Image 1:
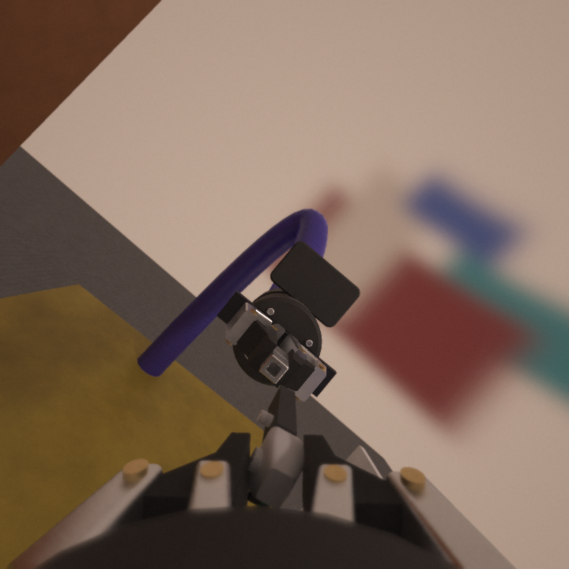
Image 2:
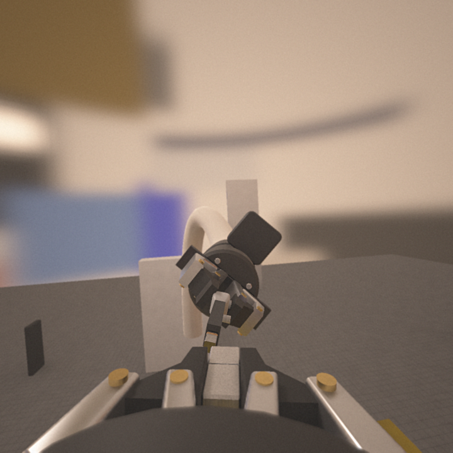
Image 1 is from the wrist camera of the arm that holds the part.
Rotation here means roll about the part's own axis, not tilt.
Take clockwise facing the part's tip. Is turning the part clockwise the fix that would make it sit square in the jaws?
Yes
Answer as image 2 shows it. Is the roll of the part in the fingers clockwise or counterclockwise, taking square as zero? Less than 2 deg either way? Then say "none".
Counterclockwise
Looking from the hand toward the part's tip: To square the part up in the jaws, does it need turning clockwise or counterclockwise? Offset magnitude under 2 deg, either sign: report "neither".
Counterclockwise
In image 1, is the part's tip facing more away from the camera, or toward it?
Away
